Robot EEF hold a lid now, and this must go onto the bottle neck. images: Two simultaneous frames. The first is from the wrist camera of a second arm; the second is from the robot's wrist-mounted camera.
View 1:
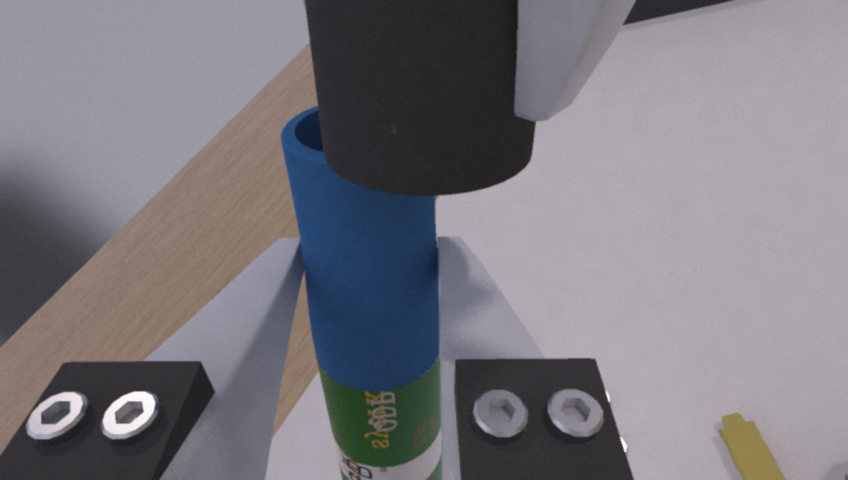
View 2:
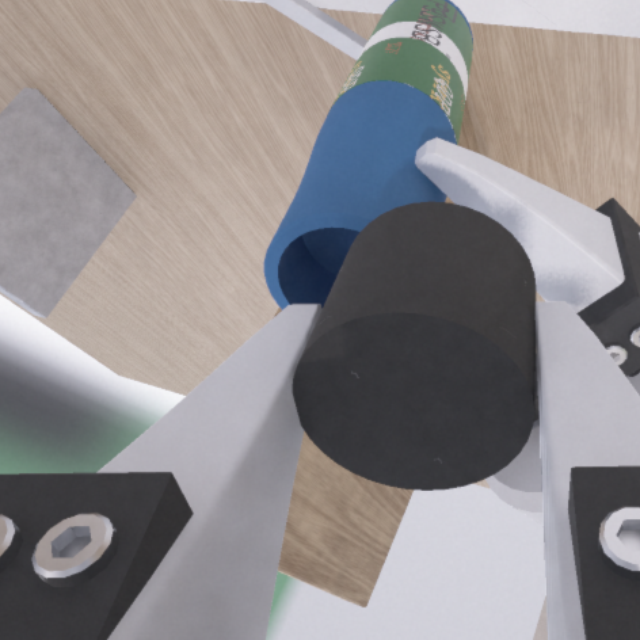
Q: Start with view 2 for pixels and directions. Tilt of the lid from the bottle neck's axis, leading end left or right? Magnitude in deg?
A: 2 deg right
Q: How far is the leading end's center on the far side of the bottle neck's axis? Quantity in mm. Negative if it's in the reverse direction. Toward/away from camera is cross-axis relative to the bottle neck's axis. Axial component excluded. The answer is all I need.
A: -4.9
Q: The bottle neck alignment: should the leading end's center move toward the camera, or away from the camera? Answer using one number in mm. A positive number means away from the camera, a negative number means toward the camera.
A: 4.9
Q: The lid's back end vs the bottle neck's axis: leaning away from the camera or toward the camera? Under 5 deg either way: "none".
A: none
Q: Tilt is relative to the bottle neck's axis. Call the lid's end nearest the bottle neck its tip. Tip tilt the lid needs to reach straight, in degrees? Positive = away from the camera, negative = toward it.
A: -2°
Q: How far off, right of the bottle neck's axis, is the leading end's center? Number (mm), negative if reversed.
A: 16.0
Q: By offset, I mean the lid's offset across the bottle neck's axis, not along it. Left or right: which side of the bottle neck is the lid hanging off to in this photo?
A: right
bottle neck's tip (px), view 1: (358, 125)
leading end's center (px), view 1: (427, 147)
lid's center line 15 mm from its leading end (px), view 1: (427, 49)
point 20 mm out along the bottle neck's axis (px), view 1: (346, 4)
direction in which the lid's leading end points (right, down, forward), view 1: [0.01, 0.83, 0.55]
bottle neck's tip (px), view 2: (344, 283)
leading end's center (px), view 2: (440, 287)
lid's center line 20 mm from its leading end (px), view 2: (424, 362)
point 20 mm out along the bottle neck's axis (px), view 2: (317, 362)
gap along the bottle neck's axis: 1.0 mm
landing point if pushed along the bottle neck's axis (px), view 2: (441, 284)
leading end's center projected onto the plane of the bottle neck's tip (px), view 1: (428, 153)
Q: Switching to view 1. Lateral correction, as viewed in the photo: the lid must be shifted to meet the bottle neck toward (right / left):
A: Left
